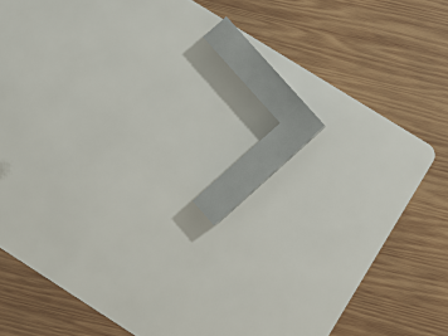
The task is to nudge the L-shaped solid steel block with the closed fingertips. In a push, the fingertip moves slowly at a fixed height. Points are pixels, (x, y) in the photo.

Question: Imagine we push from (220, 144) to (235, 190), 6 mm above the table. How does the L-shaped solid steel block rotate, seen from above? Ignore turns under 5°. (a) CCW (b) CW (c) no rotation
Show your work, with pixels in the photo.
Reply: In the photo, it goes mostly down.
The center of mass is at (258, 121).
The push's line passes left of the center of mass.
Pushing down, left of the center of mass, turns it counterclockwise.
Answer: a
